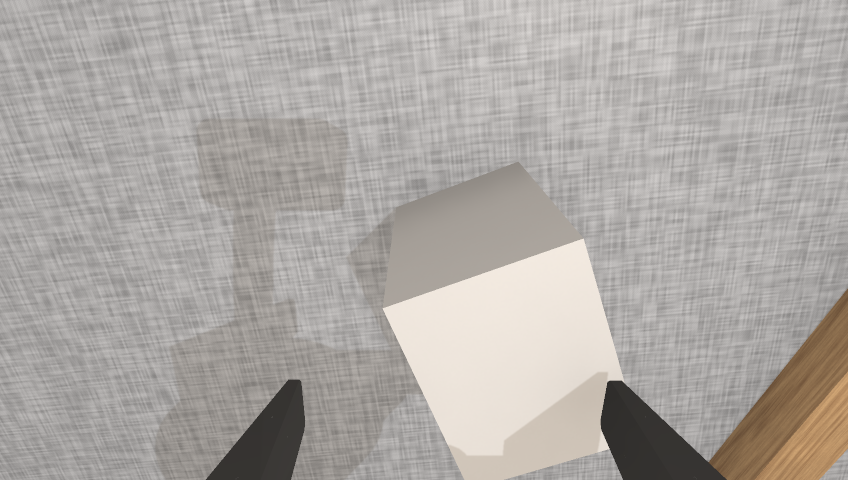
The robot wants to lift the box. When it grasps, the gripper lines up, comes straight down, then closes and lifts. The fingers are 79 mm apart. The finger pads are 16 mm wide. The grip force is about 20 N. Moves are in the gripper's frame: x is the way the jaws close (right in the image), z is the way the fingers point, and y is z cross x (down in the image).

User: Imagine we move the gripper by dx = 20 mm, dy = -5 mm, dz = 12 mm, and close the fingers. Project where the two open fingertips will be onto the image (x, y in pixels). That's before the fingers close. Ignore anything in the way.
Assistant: (382, 357) and (660, 357)

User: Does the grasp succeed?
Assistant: Yes.
